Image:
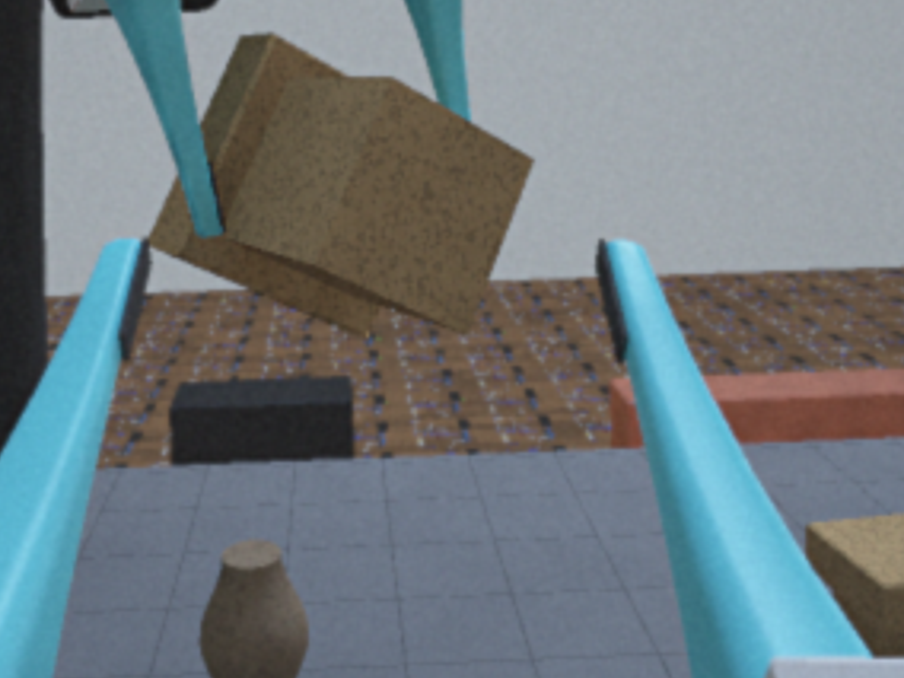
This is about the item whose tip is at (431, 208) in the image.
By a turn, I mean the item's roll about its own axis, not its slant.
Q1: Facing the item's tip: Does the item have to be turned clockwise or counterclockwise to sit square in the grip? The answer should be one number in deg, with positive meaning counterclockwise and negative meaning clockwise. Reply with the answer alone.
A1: +31.6
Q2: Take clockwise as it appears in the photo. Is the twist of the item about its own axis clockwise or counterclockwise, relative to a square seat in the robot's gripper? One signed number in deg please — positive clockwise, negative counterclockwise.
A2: +31.6
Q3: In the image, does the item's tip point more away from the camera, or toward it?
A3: Toward
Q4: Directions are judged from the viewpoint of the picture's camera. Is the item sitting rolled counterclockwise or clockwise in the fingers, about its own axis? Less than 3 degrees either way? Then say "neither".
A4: Clockwise
